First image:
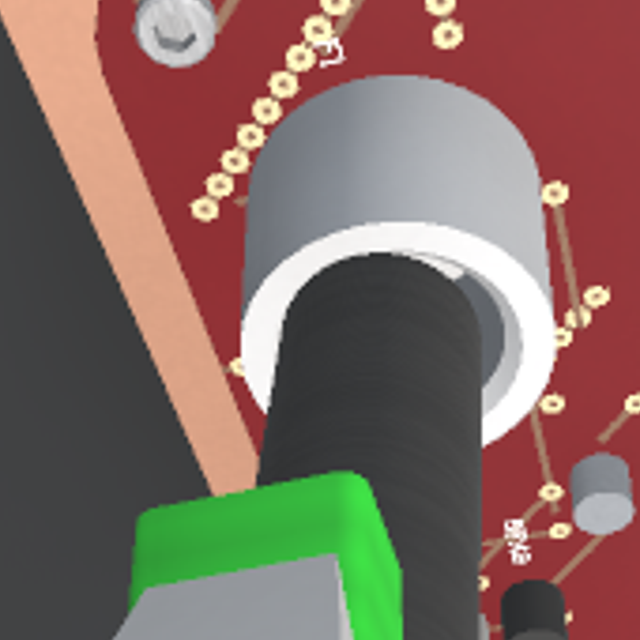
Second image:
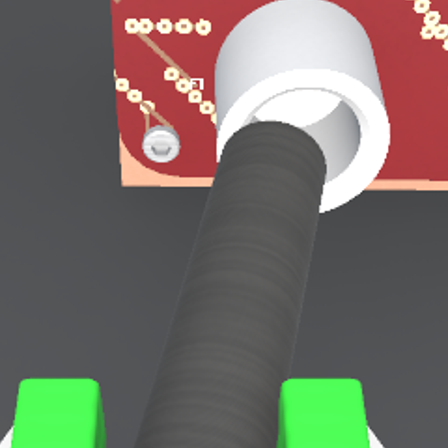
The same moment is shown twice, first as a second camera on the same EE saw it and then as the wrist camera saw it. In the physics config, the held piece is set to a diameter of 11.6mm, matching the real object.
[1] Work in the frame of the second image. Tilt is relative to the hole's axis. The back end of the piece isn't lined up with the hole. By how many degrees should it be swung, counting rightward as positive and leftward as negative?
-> +12°
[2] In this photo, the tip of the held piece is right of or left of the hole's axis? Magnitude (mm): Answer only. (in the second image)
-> Left, 3.4 mm
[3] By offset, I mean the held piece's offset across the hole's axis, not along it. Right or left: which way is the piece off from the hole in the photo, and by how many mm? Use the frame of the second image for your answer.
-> Left, 3.4 mm
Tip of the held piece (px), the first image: (380, 346)
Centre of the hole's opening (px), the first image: (397, 353)
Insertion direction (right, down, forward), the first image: [0.00, -0.81, 0.59]
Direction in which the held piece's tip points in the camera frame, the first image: [0.06, -0.68, 0.73]
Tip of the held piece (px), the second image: (272, 167)
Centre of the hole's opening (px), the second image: (302, 148)
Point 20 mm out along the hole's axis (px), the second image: (317, 275)
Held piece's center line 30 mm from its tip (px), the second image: (222, 376)
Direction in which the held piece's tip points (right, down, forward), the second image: [0.20, -0.80, 0.57]
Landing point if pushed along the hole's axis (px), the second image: (271, 149)
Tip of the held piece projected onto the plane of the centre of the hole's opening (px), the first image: (380, 310)
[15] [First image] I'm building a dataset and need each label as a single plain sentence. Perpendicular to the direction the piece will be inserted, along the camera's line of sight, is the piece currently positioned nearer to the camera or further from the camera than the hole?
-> It is positioned nearer to the camera.
